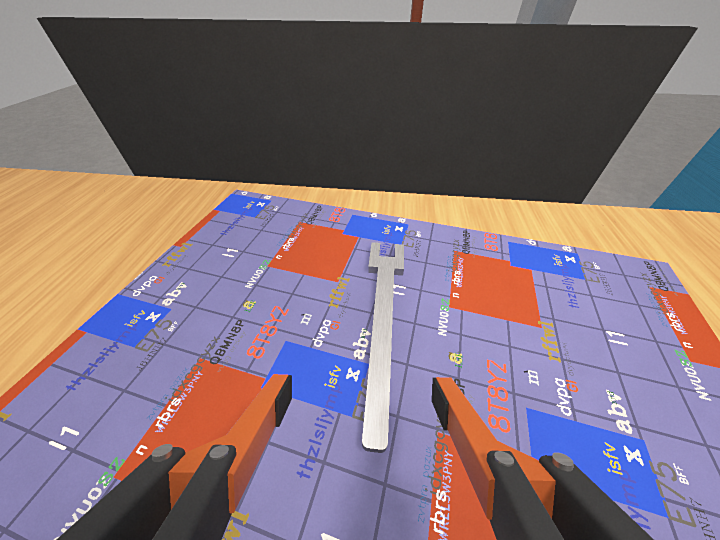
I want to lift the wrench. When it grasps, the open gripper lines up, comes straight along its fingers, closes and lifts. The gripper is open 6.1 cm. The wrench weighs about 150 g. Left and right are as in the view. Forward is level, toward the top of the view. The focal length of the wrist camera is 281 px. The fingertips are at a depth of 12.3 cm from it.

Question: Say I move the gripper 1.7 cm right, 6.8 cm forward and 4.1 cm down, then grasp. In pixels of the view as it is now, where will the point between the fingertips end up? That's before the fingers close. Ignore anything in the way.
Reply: [385, 313]

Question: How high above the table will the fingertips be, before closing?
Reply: 1.1 cm

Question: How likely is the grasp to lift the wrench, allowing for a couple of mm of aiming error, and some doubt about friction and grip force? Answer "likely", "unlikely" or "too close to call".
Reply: likely
